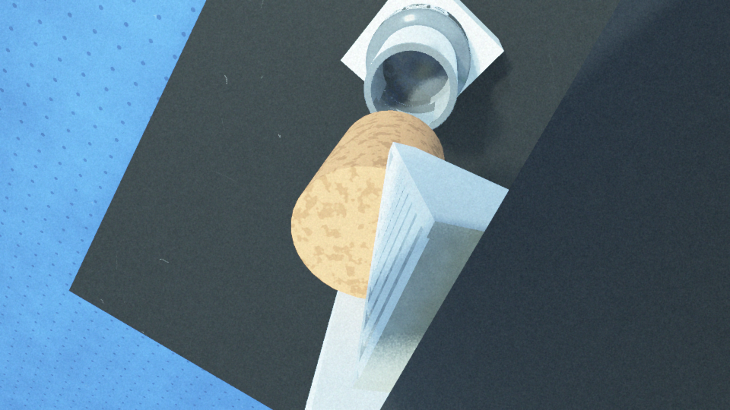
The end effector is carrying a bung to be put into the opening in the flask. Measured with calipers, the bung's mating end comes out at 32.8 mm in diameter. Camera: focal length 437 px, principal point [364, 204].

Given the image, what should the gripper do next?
It's lined up and straight, so slide it straight in.
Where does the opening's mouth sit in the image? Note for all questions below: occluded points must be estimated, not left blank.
[409, 91]
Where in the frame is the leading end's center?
[390, 161]
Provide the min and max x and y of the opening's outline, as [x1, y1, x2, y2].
[370, 50, 449, 128]
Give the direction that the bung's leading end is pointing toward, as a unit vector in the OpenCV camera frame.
[0.17, -0.52, 0.84]
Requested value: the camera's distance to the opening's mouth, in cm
19.0 cm
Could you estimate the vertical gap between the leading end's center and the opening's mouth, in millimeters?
67.8
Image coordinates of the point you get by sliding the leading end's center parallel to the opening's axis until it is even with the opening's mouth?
[409, 91]
